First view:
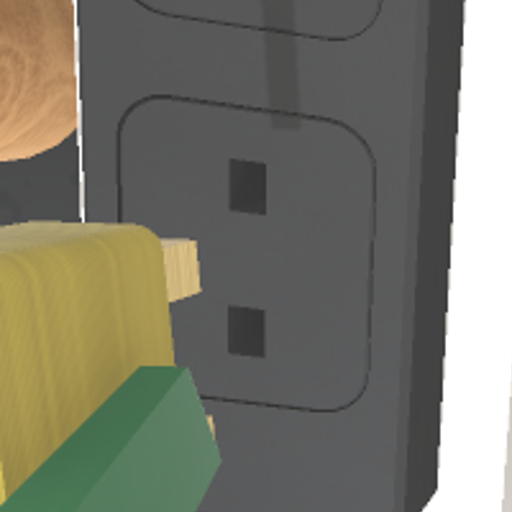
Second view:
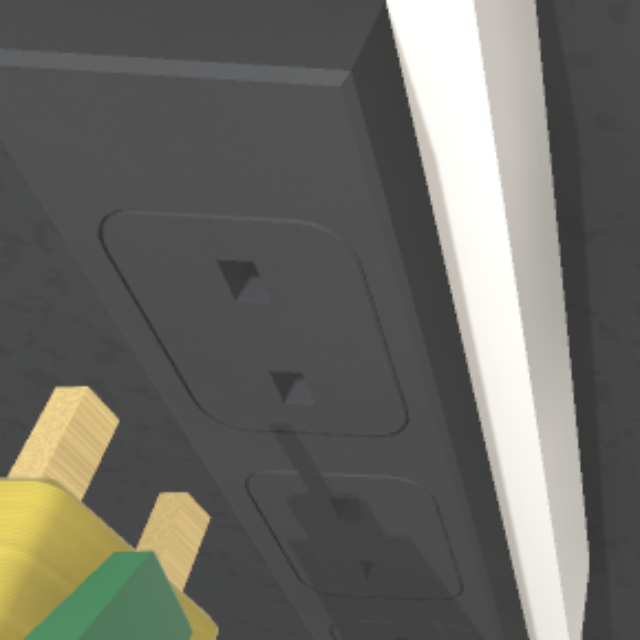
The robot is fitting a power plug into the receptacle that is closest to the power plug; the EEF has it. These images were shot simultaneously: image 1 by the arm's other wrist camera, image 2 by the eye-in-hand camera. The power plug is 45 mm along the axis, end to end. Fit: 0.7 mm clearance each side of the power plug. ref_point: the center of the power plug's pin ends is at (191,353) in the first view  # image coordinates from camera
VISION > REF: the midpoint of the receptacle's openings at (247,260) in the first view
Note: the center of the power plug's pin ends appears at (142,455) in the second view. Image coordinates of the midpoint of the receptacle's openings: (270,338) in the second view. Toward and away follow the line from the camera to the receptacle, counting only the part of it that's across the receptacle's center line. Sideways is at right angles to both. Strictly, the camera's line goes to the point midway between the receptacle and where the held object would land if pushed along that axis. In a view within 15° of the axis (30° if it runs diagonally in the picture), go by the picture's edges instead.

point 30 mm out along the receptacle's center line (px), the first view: (127,311)
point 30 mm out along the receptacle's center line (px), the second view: (203,489)
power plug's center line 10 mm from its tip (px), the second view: (114,518)
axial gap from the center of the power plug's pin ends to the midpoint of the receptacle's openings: 29 mm
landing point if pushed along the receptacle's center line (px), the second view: (214,312)
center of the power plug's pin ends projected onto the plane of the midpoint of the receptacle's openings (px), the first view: (292,298)
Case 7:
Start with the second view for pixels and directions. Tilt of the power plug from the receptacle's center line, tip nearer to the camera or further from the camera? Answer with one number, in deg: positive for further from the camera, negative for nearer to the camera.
-2
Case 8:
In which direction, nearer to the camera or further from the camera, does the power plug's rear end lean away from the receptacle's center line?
further
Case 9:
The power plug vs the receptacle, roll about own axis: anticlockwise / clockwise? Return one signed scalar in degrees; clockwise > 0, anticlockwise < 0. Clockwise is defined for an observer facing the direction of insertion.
-6
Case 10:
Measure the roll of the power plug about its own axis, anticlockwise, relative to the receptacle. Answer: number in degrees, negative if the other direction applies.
6
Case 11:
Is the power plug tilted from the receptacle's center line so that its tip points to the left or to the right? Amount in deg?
2 degrees left
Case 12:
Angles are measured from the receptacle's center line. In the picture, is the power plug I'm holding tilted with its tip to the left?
Yes
